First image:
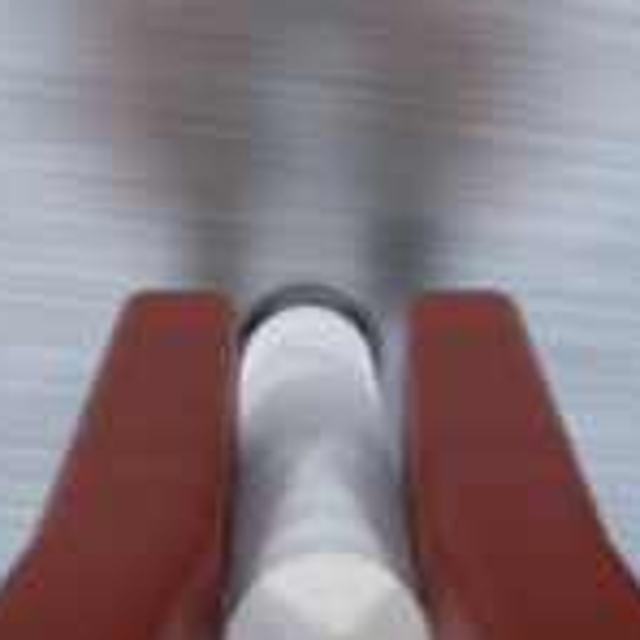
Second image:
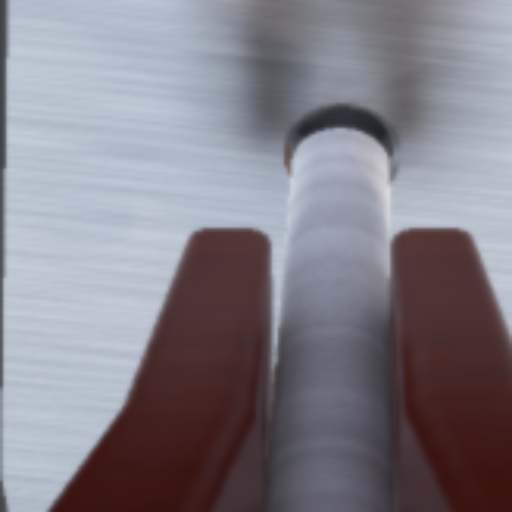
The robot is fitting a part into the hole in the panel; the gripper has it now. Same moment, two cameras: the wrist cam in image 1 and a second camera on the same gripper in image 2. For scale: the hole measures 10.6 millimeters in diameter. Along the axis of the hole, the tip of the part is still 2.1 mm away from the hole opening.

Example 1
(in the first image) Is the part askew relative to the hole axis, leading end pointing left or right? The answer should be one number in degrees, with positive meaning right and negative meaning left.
-1
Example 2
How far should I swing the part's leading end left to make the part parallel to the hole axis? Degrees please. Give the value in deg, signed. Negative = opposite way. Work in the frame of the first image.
-1
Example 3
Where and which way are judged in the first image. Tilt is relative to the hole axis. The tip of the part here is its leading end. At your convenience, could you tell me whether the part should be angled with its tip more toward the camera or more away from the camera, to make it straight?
Toward
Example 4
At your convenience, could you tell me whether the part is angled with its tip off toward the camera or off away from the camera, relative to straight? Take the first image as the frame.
Away
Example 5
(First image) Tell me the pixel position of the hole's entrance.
(304, 358)
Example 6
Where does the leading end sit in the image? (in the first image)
(306, 371)
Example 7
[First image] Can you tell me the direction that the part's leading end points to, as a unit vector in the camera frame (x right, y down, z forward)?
[-0.03, -0.02, 1.00]
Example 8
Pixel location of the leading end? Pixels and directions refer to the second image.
(340, 165)
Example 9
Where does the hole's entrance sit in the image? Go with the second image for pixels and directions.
(342, 154)
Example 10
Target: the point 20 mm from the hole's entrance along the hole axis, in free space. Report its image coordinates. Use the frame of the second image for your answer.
(341, 278)
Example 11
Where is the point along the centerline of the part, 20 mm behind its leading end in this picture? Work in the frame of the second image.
(335, 320)
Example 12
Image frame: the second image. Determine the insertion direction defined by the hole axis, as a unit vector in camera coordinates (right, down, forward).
[0.01, -0.40, 0.91]
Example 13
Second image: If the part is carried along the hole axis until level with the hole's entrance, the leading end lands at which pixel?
(340, 154)
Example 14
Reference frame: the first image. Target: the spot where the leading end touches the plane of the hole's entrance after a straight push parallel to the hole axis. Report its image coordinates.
(306, 359)
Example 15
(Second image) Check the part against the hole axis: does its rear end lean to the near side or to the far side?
far side
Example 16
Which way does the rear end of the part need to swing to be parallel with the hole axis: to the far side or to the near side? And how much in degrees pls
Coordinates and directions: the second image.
9° to the near side
